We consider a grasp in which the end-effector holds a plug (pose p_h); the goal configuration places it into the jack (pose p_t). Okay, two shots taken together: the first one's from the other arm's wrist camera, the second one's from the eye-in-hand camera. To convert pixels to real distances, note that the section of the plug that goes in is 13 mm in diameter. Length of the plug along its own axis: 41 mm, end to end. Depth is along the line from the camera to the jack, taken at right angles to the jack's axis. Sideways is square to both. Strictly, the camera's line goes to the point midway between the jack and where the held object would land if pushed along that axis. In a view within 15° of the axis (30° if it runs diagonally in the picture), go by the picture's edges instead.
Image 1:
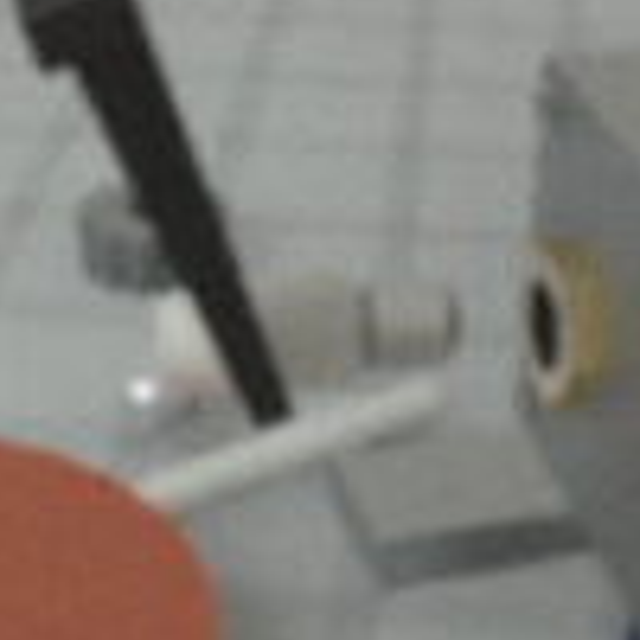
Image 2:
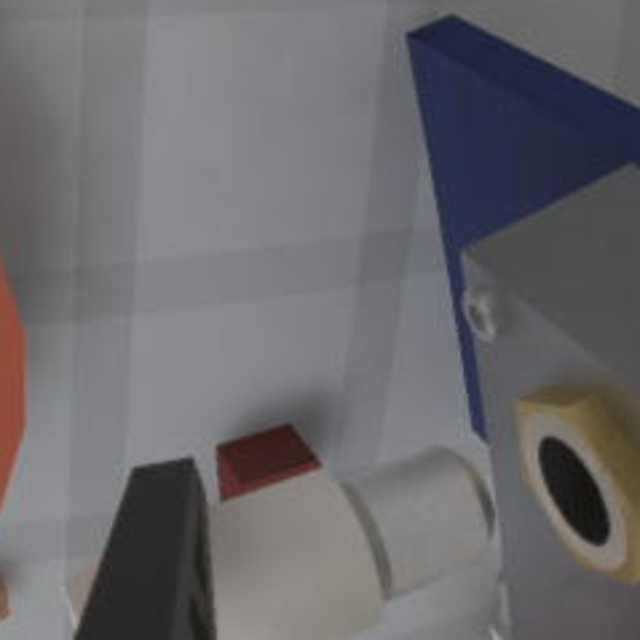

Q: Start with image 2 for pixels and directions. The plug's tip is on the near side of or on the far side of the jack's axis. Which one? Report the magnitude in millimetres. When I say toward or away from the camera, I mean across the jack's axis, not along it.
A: near side, 3.7 mm

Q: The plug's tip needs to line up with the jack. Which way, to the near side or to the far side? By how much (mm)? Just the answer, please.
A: far side, 3.7 mm

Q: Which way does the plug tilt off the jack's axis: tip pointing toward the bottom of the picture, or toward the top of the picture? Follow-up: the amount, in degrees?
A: down, 5°

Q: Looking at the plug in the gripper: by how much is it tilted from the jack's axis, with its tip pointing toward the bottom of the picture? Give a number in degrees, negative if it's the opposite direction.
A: 5
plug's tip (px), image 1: (454, 320)
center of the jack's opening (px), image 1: (544, 326)
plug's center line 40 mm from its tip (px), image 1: (163, 342)
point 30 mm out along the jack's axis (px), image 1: (329, 348)
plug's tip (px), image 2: (473, 497)
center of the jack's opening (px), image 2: (573, 491)
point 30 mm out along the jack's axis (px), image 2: (316, 624)
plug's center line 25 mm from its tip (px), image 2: (238, 587)
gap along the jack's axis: 11.0 mm
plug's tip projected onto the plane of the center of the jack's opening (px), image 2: (564, 447)
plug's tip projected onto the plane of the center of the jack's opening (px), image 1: (530, 312)

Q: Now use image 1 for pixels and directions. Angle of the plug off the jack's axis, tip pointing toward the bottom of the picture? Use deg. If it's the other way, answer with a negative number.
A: 1
